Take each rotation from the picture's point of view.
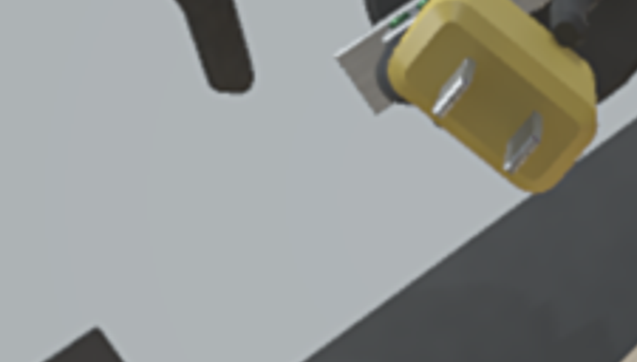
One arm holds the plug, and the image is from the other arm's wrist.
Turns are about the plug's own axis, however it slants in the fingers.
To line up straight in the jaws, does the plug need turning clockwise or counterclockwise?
clockwise

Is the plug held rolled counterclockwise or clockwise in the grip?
counterclockwise
